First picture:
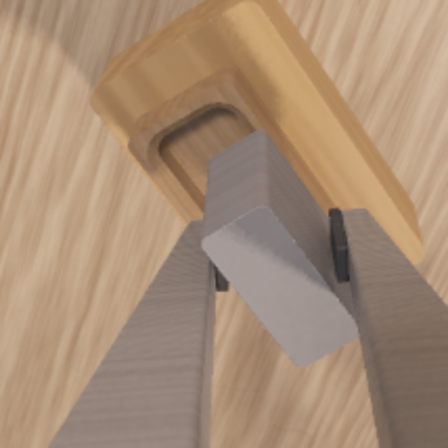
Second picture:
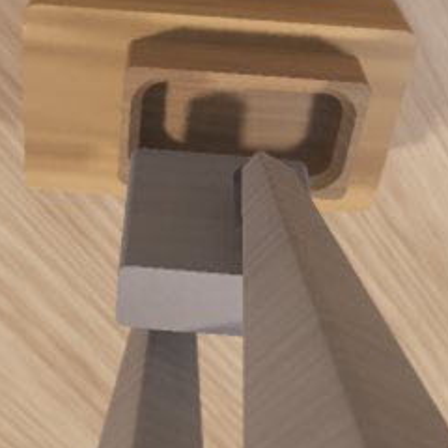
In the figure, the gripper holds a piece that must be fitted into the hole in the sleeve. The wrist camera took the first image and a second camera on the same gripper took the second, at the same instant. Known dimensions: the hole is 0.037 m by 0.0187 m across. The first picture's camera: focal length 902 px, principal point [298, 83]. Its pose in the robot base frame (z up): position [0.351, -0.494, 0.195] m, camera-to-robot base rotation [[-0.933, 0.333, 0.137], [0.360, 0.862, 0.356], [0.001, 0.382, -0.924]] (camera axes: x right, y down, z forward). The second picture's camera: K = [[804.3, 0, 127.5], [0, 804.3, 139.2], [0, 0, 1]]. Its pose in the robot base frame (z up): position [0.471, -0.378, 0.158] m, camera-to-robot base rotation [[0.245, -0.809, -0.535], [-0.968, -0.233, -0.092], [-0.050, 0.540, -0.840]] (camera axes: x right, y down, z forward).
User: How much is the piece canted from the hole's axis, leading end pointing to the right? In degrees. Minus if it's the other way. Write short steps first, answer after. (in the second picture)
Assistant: Leading end at [214, 183]
30 mm back along its center line: [219, 304]
If it were straight, that would be at [222, 297]
The difference has a component of 4.6 px to the left
At about 6.5 px/mm, that's 4.6 / 6.5 = 0.7 mm
Its rear end leans asin(0.7 / 30) = 1° that way, so its leading end points to the right
Answer: +1

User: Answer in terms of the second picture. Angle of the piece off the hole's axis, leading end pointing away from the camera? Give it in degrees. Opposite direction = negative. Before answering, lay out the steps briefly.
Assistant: Leading end at [214, 183]
30 mm back along its center line: [219, 304]
If it were straight, that would be at [222, 297]
The difference has a component of 6.8 px further from the camera
At about 4.75 px/mm, that's 6.8 / 4.75 = 1.4 mm
Its rear end leans asin(1.4 / 30) = 3° that way, so its leading end points nearer to the camera
Answer: -3

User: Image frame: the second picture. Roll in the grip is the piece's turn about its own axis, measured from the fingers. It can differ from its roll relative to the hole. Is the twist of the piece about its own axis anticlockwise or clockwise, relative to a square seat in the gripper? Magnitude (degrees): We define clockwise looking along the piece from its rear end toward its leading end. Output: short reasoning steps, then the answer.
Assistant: Across its leading end, its midline runs from [129, 176] to [301, 190]
Square in the fingers, that would run from [142, 143] to [283, 221]
So it's rolled about 29° anticlockwise
Answer: 29° anticlockwise

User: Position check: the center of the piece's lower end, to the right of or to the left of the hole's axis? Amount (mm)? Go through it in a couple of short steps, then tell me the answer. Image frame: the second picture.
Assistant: Leading end at [214, 183], hole at [239, 136]
Gap along the axis ≈ 4.9 mm
Pushed straight in, it lands at [213, 168]
Its miss has a component of 28.3 px to the left
Scale that way ≈ 5.36 px/mm
Offset = 28.3 / 5.36 = 5.3 mm
Answer: 5.3 mm left

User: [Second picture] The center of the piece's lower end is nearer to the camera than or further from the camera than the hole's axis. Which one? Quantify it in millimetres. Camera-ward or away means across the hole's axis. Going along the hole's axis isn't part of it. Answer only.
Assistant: 6.7 mm further

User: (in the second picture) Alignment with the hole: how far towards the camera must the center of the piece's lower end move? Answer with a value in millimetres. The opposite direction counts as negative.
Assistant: +6.7
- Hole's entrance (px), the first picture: [237, 194]
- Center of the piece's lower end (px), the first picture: [277, 203]
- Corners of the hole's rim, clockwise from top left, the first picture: [148, 148], [225, 104], [322, 238], [248, 278]
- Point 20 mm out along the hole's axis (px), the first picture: [230, 247]
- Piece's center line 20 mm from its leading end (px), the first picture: [281, 257]
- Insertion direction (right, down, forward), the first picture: [0.00, -0.38, 0.92]
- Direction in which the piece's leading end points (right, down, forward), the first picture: [-0.05, -0.37, 0.93]
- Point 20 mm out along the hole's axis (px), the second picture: [247, 201]
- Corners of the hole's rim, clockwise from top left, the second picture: [143, 85], [349, 100], [329, 184], [136, 170]
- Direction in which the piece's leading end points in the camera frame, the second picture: [0.07, -0.58, 0.81]
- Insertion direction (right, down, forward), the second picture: [0.05, -0.54, 0.84]
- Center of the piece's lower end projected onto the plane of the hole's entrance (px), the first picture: [278, 191]

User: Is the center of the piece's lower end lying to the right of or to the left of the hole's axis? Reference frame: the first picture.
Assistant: Right

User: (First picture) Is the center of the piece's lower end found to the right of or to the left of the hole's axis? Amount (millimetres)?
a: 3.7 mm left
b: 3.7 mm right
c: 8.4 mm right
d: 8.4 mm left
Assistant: c
